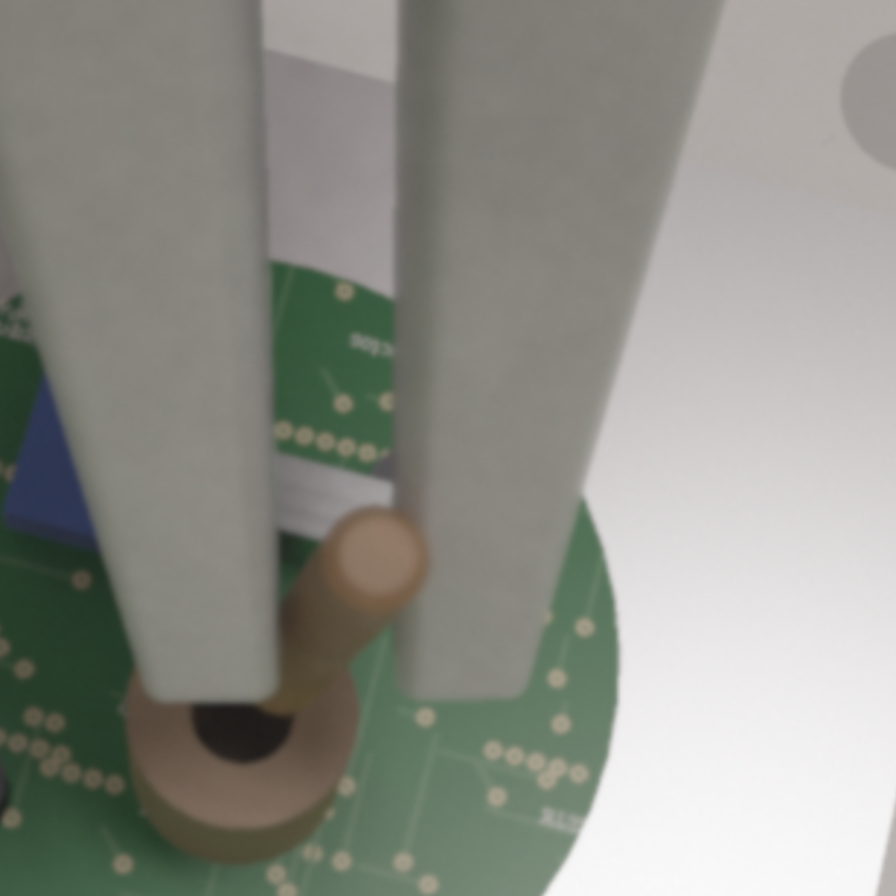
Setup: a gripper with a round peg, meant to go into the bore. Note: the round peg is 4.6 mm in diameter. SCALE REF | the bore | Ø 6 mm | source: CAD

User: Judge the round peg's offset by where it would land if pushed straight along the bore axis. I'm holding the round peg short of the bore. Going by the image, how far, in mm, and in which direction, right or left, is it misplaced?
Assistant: 2.0 mm, right
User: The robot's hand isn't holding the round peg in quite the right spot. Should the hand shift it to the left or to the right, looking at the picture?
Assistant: It should shift it to the left.
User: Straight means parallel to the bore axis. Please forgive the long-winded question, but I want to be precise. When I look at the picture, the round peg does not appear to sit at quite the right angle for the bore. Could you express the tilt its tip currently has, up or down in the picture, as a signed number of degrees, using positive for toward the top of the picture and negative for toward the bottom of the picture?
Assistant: +4°
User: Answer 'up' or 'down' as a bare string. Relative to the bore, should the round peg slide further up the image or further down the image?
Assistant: down
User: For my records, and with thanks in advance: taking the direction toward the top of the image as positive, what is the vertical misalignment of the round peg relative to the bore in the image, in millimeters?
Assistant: +1.1 mm
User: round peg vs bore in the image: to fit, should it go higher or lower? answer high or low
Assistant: low
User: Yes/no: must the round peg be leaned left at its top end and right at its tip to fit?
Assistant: yes
